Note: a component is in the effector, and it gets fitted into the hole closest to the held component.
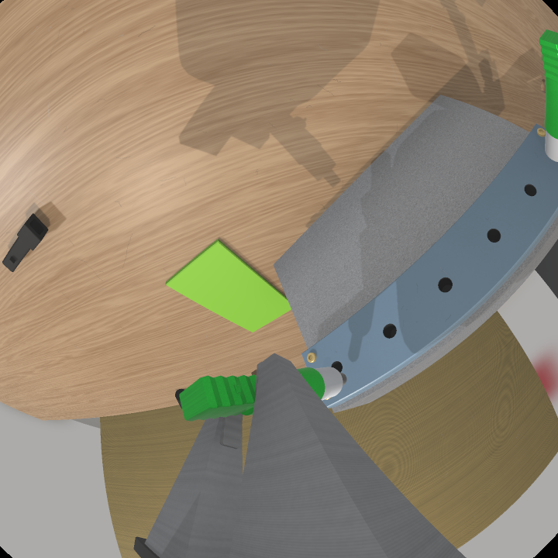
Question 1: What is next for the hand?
Tilt the component's tail end 5 degrees up in the image and 3 degrees away from the camera, pivoting on its leading end. Shift the component 5 mm up in the image and 6 mm away from the camera. Then slide it straight in.

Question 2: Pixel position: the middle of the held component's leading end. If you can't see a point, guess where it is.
(341, 379)

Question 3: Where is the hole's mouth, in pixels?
(336, 367)

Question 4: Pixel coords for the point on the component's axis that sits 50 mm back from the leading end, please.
(246, 396)

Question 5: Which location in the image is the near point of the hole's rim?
(342, 367)

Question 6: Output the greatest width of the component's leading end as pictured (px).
13 px

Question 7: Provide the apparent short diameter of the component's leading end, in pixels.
12 px

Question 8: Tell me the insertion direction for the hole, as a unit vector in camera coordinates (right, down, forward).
[0.72, 0.31, 0.62]

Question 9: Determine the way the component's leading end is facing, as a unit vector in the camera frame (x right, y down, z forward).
[0.68, 0.25, 0.69]

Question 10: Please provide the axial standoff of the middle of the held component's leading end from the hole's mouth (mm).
7 mm

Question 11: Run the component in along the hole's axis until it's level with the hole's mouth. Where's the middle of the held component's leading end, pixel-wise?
(349, 378)

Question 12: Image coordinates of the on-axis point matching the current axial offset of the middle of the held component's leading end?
(328, 367)
